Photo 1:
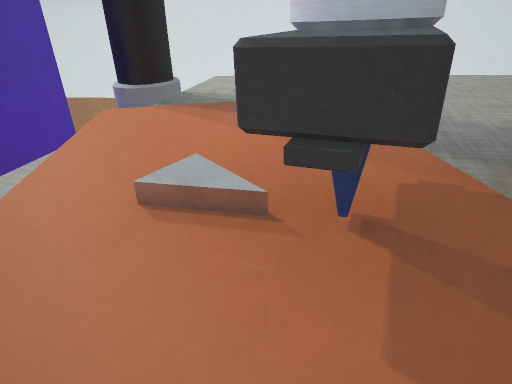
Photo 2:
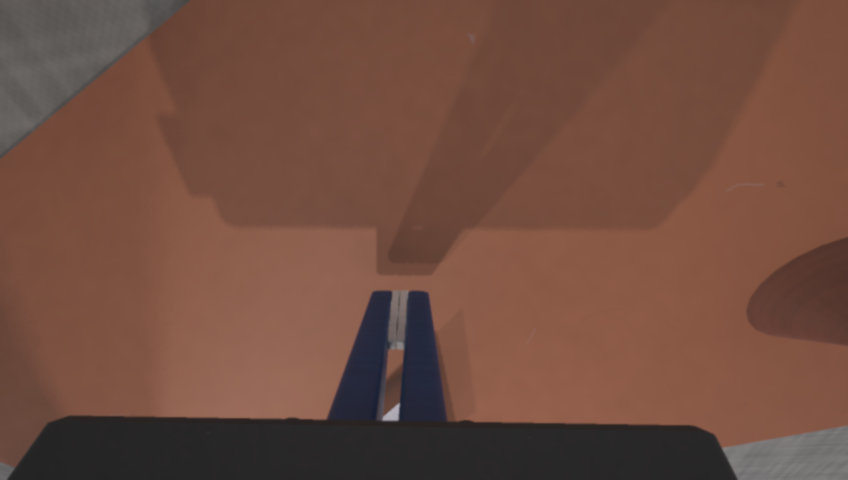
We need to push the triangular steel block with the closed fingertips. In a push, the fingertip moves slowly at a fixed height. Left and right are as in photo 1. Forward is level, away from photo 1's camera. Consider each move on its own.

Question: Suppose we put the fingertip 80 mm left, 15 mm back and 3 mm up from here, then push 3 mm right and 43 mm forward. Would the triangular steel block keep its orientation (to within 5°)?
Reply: Yes.

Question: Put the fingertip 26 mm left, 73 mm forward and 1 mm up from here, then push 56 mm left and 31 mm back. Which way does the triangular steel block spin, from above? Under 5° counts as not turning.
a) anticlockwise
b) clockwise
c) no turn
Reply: a

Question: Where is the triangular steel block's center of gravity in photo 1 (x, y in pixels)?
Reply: (198, 184)

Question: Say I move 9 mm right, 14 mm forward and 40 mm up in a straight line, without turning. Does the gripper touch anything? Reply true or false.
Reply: false

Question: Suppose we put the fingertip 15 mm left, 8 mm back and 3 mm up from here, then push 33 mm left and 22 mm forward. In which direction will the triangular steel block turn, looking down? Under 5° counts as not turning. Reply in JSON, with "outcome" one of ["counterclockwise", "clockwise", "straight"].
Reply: {"outcome": "straight"}

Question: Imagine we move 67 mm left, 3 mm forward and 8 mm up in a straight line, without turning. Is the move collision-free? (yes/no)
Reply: no

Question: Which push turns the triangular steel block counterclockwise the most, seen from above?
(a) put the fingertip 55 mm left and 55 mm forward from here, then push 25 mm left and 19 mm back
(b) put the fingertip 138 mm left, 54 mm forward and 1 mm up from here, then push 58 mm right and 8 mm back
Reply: (a)
